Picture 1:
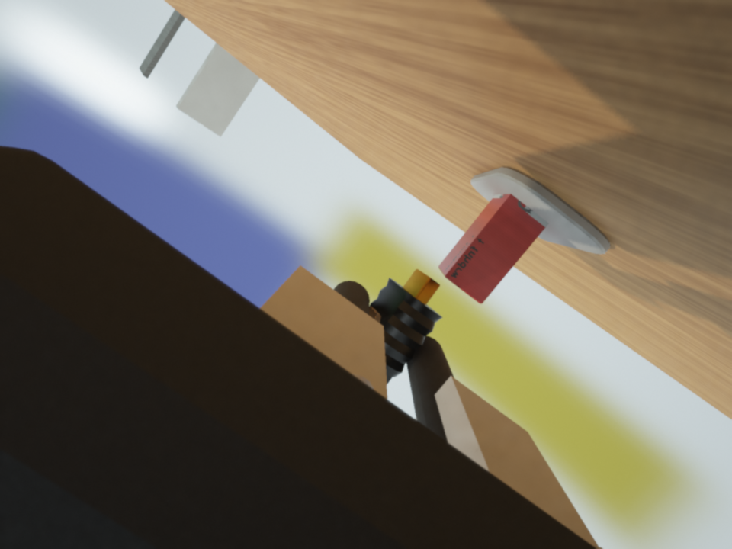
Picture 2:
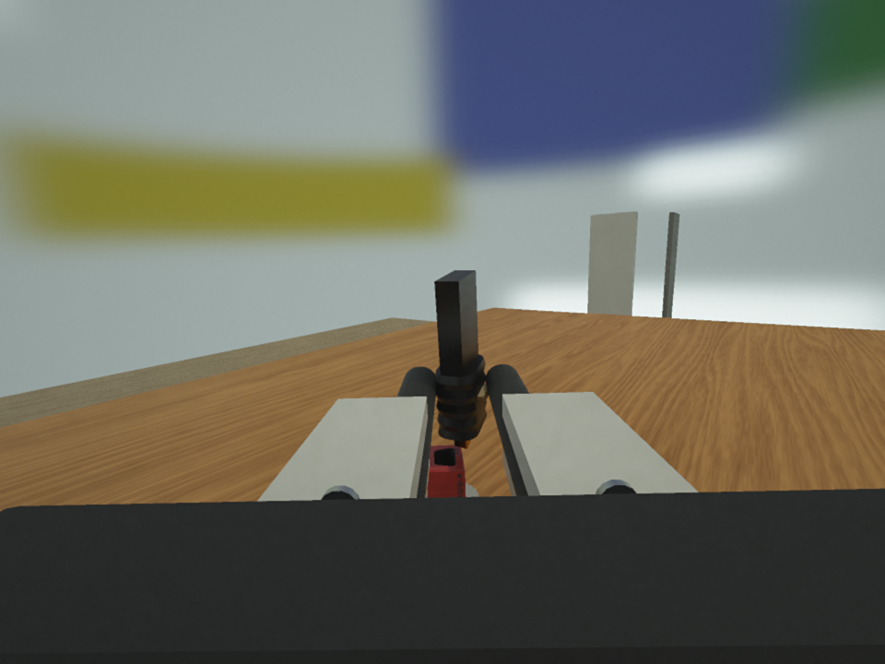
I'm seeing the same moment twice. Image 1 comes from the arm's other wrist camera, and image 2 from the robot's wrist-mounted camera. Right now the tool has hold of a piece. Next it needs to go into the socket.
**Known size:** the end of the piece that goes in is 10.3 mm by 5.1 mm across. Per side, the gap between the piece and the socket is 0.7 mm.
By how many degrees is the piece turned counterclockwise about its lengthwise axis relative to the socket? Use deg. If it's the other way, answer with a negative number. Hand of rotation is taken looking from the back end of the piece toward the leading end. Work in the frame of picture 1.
-20
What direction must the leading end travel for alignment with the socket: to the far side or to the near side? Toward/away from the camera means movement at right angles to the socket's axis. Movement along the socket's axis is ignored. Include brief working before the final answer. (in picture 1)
Picture 1: leading end at (429, 277), socket at (457, 284)
Picture 2: leading end at (464, 440), socket at (444, 456)
Let g be the gap along the axis, d the offset away from picture 1's camera, and s the offset to the right in picture 1
s ≈ -7.6 mm
In picture 1 it looks 3.3 mm out along the axis: 1.0 g - 0.05 d = 3.3
In picture 2 it looks 5.2 mm out along the axis: 0.88 g + 0.46 d - 0.1 s = 5.2
Solving: g = 3.5 mm, d = 3.0 mm
Answer: Near side
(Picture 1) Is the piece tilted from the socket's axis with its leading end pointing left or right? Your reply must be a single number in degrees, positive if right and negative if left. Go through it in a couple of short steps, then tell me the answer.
Leading end at (429, 277)
20 mm back along its center line: (388, 333)
If it were straight, that would be at (386, 330)
The difference has a component of 3.1 px right
At about 3.45 px/mm, that's 3.1 / 3.45 = 0.9 mm
Its back end leans asin(0.9 / 20) = 3° that way, so its leading end points left
Answer: -3
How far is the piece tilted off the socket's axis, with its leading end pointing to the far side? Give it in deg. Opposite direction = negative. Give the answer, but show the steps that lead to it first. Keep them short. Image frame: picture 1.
Leading end at (429, 277)
20 mm back along its center line: (388, 333)
If it were straight, that would be at (386, 330)
The difference has a component of 1.6 px to the near side
At about 0.78 px/mm, that's 1.6 / 0.78 = 2.1 mm
Its back end leans asin(2.1 / 20) = 6° that way, so its leading end points to the far side
Answer: 6
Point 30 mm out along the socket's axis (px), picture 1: (391, 366)
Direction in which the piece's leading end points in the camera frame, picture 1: [0.58, -0.81, -0.05]
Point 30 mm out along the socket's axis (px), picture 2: (441, 370)
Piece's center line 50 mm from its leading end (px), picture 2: (457, 297)
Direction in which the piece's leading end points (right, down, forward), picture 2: [0.06, 0.95, 0.30]
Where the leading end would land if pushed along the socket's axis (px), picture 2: (464, 449)
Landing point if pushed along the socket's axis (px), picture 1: (436, 267)
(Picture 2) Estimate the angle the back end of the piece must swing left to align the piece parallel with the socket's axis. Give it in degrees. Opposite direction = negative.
-1
